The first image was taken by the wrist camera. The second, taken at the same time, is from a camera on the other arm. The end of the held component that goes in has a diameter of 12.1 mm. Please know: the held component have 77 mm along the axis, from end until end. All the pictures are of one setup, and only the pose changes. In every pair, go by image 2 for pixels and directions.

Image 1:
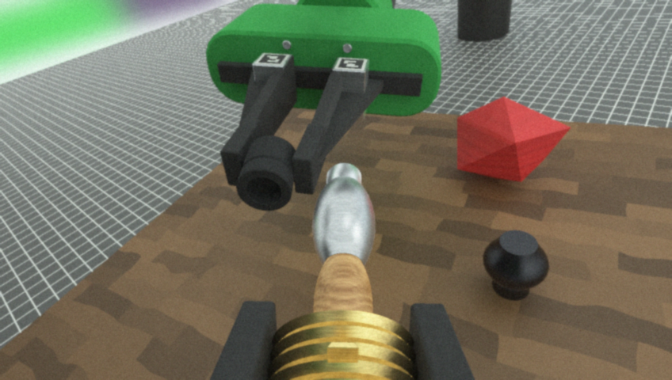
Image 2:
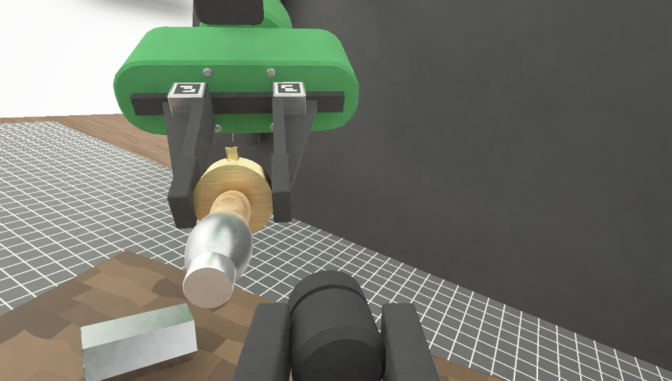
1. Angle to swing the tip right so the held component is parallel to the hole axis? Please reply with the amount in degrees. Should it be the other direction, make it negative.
0

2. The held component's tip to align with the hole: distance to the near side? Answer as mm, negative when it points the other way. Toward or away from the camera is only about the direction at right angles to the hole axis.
-5.4

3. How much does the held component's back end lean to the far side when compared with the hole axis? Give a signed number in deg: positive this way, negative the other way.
0
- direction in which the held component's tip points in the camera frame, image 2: [0.16, 0.31, -0.94]

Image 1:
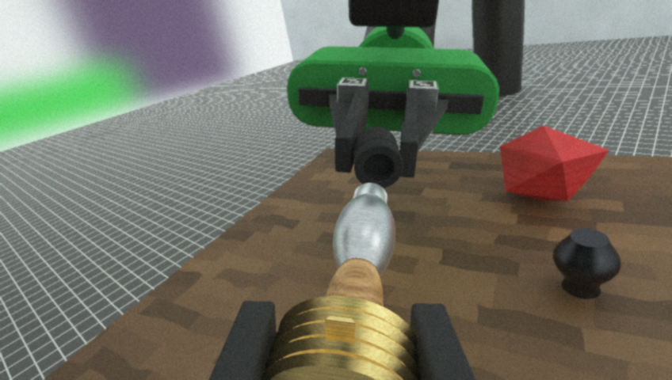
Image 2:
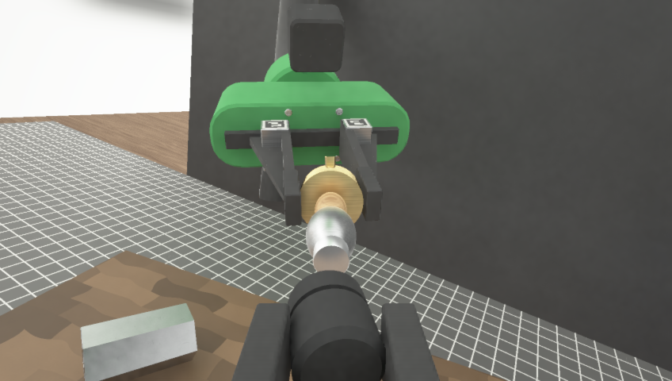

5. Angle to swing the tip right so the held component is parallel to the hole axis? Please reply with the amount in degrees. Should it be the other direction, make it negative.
7

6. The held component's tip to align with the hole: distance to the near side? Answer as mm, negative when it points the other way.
1.3

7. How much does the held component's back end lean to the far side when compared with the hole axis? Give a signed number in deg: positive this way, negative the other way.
4
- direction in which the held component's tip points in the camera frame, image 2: [0.02, 0.28, -0.96]

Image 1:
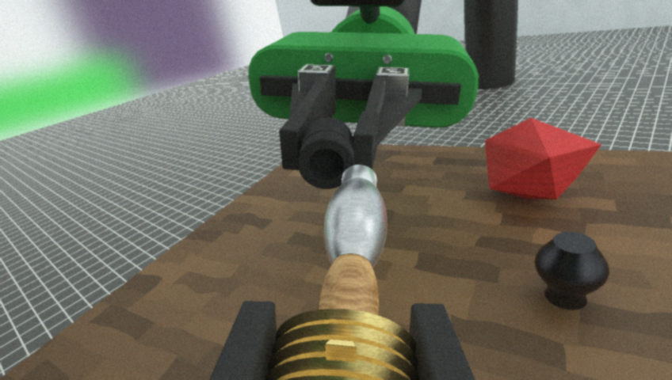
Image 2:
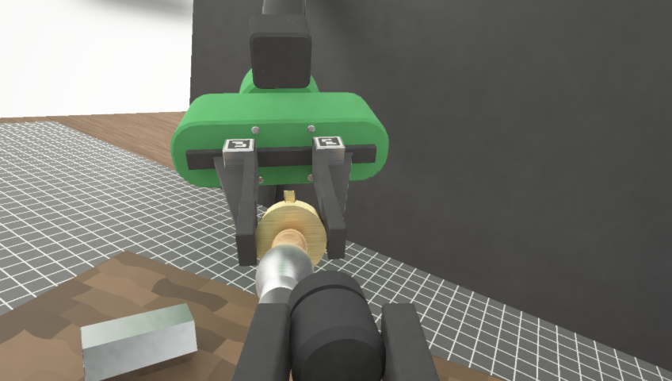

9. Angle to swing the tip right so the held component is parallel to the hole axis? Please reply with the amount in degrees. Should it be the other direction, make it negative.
4

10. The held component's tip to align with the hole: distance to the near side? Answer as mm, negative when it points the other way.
1.8

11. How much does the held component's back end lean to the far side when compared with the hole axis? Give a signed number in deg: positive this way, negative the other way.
9
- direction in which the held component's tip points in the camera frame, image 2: [0.08, 0.16, -0.98]

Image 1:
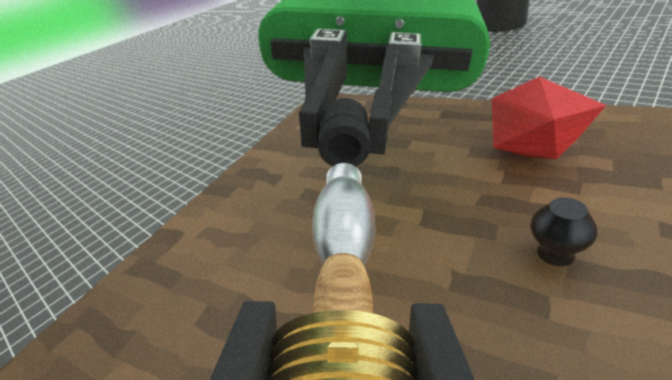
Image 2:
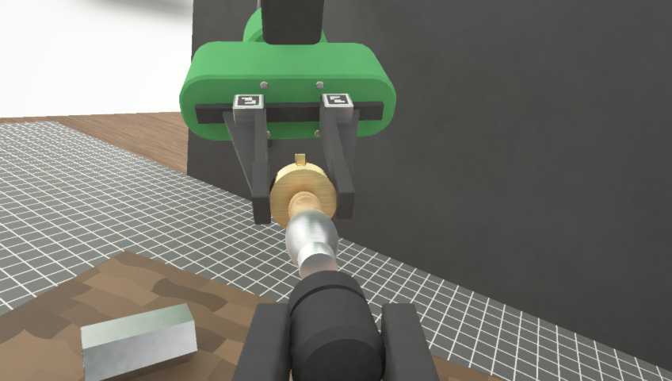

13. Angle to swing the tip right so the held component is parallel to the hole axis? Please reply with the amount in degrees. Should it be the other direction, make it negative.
0

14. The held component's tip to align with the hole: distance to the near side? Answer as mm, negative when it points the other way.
0.0

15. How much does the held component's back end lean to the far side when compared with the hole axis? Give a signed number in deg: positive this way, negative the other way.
0
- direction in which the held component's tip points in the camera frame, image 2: [0.16, 0.31, -0.94]

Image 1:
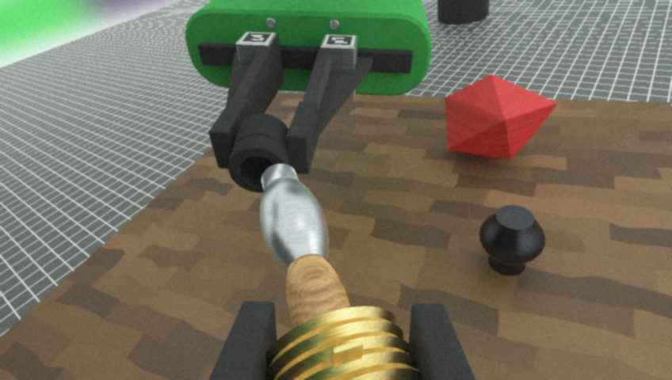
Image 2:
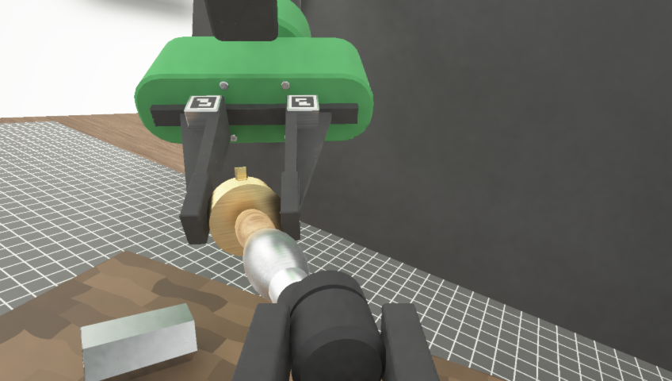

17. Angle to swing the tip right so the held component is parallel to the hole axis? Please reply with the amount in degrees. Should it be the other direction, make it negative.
-15
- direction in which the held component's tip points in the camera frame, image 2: [0.41, 0.27, -0.87]
